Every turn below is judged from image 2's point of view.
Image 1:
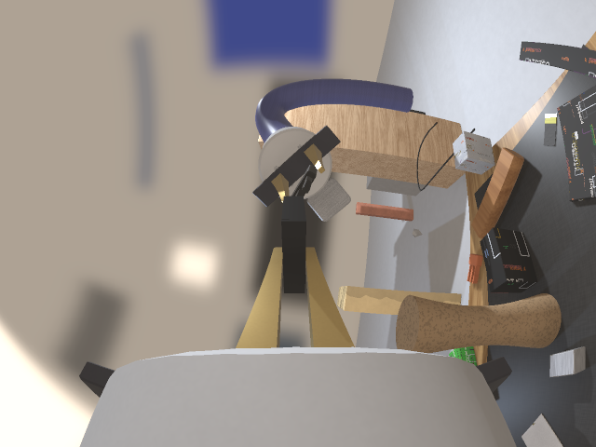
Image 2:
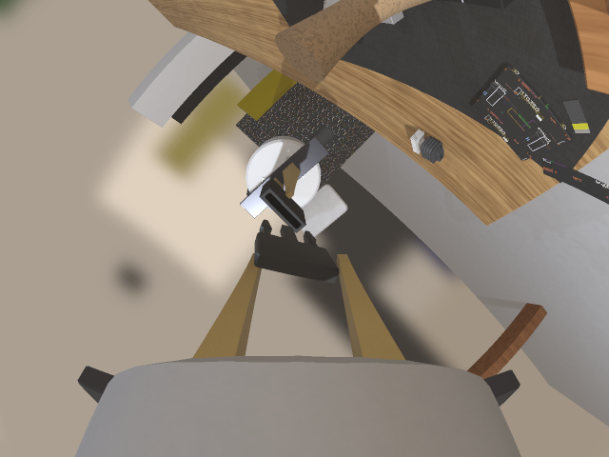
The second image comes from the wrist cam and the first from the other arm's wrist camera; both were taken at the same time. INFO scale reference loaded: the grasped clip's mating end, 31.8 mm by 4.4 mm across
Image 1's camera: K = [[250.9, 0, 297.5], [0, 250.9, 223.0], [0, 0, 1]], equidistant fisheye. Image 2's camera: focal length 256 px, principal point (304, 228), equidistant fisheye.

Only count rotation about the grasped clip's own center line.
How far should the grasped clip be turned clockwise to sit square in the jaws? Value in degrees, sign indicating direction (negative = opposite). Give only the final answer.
-18
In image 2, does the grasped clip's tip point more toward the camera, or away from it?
Away
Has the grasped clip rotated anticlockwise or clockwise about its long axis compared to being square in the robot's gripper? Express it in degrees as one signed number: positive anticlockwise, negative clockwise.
-18
